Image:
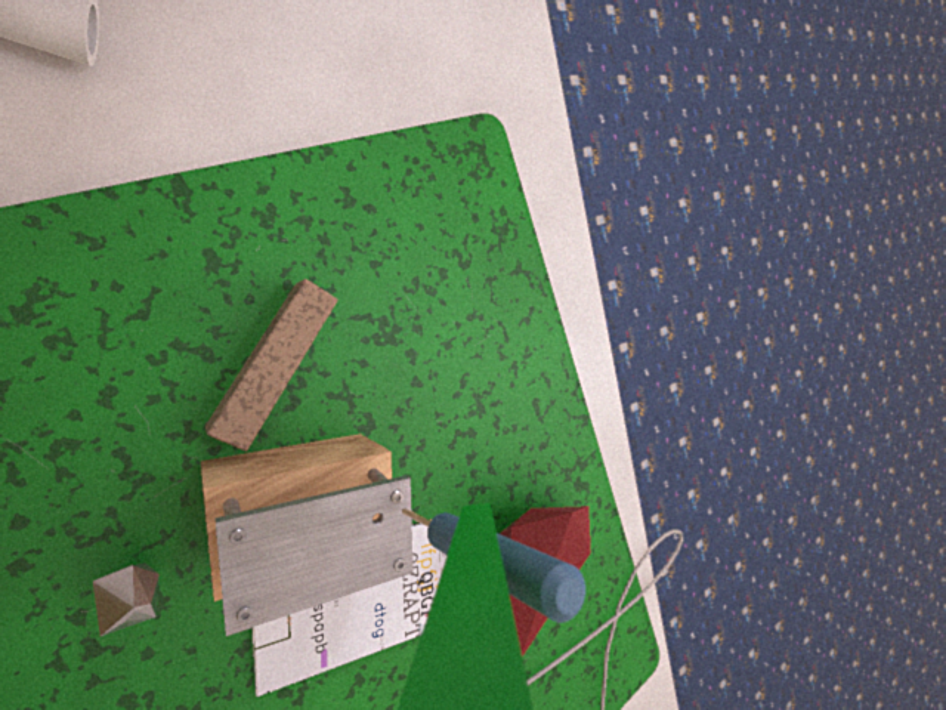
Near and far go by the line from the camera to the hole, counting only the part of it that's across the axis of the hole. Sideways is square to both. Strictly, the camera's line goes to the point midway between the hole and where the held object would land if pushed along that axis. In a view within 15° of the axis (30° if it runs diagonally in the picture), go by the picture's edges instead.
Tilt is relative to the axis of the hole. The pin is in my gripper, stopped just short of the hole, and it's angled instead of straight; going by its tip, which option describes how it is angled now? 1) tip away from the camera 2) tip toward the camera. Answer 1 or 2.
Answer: 1

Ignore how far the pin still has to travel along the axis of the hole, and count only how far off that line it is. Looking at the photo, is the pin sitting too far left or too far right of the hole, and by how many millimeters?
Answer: Too far right, 8.0 mm

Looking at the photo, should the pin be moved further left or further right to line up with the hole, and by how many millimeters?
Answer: Further left, 8.0 mm
